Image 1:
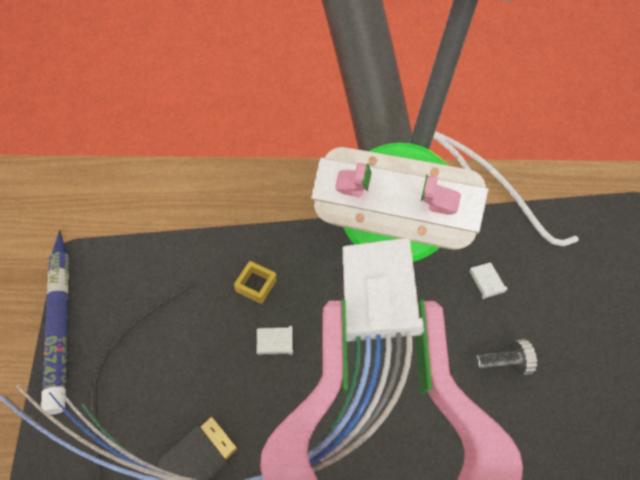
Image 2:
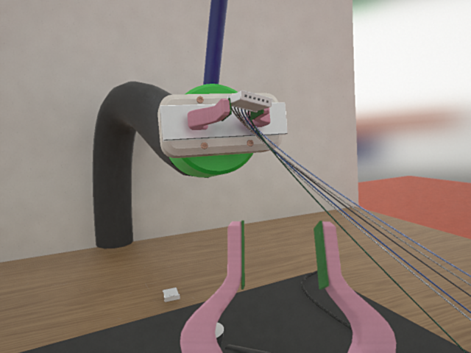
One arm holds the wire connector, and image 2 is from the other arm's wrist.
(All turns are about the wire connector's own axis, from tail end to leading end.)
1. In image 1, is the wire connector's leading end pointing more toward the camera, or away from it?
Away
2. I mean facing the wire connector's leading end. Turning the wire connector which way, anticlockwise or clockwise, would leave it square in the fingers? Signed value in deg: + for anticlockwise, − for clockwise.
15
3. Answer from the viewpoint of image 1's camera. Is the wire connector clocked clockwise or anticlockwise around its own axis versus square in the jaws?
Anticlockwise
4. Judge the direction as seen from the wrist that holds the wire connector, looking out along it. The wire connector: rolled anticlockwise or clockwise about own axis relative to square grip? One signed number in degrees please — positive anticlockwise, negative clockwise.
15
